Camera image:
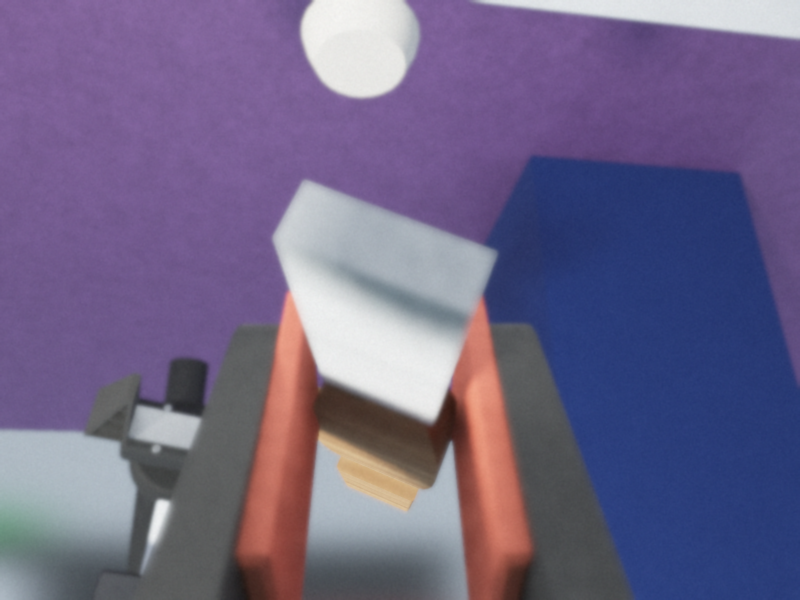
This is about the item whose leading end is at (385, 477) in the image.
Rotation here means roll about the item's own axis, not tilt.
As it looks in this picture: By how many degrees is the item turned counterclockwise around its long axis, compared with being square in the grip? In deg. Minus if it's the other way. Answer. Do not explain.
-23
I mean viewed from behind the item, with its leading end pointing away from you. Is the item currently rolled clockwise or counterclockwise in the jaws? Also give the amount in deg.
clockwise, 23°
